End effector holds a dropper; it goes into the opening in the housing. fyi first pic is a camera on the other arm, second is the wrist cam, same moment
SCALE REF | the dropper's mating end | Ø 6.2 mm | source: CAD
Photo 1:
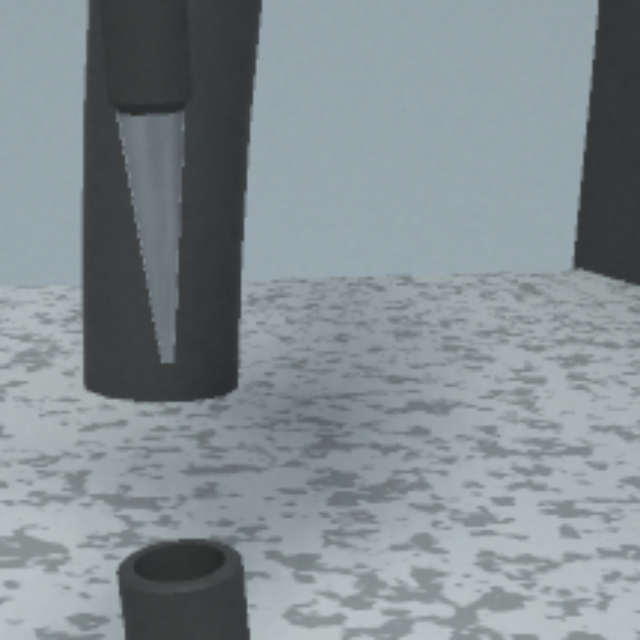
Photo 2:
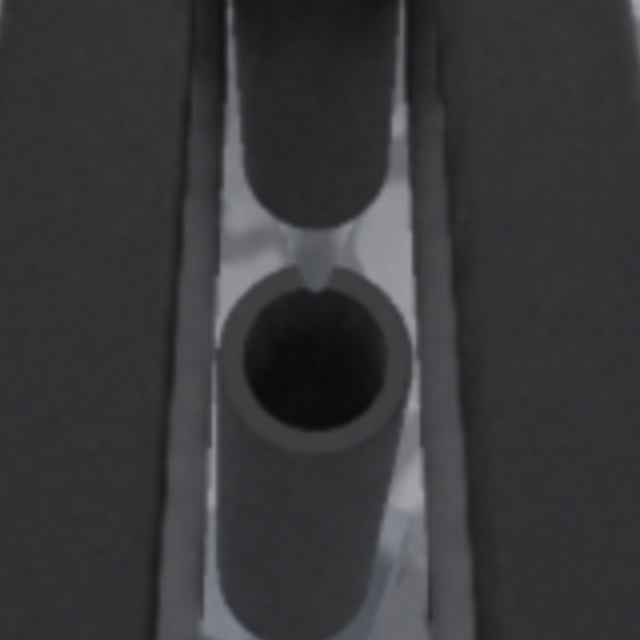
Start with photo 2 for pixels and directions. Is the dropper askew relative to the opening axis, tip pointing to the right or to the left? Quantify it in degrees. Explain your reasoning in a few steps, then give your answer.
Tip at x=316, y=281
30 mm back along its center line: x=315, y=123
If it were straight, that would be at x=332, y=103
The difference has a component of 14.7 px to the left
At about 19.73 px/mm, that's 14.7 / 19.73 = 0.7 mm
Its back end leans asin(0.7 / 30) = 1° that way, so its tip points to the right
So: Right, 1°

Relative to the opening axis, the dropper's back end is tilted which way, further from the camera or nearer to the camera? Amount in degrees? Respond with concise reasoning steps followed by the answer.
Tip at x=316, y=281
30 mm back along its center line: x=315, y=123
If it were straight, that would be at x=332, y=103
The difference has a component of 21.8 px nearer to the camera
At about 18.83 px/mm, that's 21.8 / 18.83 = 1.2 mm
Its back end leans asin(1.2 / 30) = 2° that way, so its tip points further from the camera
So: Nearer, 2°

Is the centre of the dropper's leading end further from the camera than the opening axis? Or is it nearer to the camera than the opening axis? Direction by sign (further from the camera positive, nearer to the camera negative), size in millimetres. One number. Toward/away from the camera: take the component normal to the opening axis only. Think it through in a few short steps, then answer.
Photo 2: tip at x=316, y=281, opening at x=315, y=358
Photo 1: tip at x=167, y=362, opening at x=179, y=562
Let g be the gap along the axis, d the offset away from photo 2's camera, and s the offset to the right in photo 2
s ≈ -0.4 mm
In photo 2 it looks 4.4 mm out along the axis: 0.27 g + 0.96 d = 4.4
In photo 1 it looks 19.5 mm out along the axis: 0.92 g - 0.31 d + 0.25 s = 19.5
Solving: g = 20.9 mm, d = -1.3 mm
So: -1.3
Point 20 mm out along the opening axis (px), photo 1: x=157, y=375
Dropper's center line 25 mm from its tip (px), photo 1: x=149, y=89
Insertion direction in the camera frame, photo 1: [0.08, 0.88, 0.47]
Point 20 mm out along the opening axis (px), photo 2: x=324, y=266
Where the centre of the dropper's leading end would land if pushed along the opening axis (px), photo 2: x=306, y=376
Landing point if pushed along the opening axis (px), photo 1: x=189, y=558

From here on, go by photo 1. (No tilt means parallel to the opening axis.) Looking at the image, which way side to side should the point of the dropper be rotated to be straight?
Right

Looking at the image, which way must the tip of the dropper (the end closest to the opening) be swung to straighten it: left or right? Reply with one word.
right
